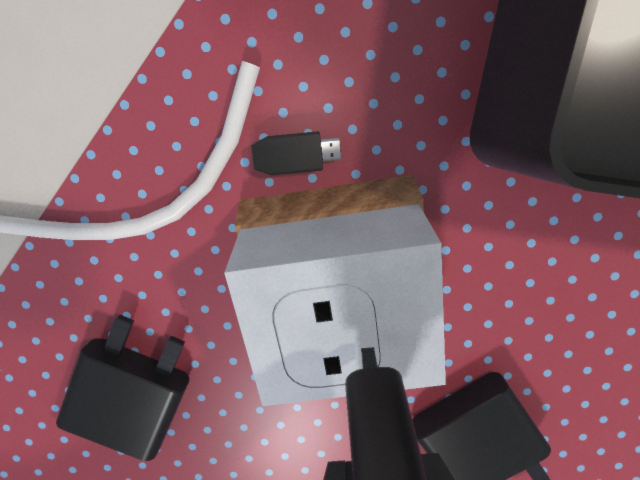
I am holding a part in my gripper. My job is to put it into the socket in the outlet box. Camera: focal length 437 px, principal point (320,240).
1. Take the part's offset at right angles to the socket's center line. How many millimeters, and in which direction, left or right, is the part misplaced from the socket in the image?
12 mm, right

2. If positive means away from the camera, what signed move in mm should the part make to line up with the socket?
-13 mm

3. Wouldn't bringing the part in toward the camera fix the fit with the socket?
Yes

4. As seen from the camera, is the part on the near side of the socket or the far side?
far

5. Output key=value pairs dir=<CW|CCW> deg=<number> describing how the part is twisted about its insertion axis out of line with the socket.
dir=CW deg=2
